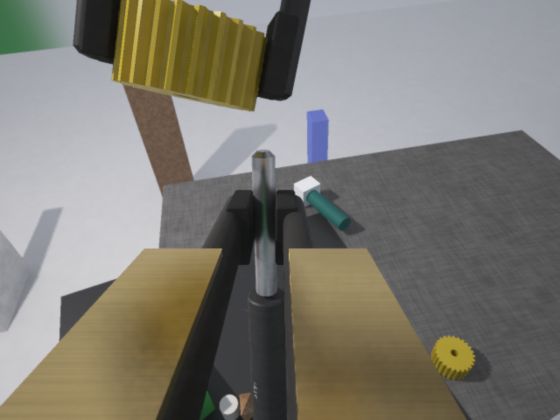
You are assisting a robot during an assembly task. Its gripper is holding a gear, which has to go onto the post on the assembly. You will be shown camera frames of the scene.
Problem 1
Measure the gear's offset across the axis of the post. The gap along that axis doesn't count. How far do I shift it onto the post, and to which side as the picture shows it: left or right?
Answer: 24.2 mm to the right
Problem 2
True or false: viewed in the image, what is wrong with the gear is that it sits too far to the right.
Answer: False
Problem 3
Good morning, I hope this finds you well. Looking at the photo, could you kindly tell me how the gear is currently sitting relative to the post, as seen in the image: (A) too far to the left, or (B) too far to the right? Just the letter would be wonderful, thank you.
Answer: A
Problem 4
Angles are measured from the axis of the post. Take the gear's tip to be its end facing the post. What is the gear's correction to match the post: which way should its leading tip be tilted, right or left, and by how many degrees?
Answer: Right, 13 degrees
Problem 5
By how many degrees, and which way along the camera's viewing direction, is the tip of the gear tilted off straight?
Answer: 6° toward the camera
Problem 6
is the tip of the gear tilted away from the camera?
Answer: no
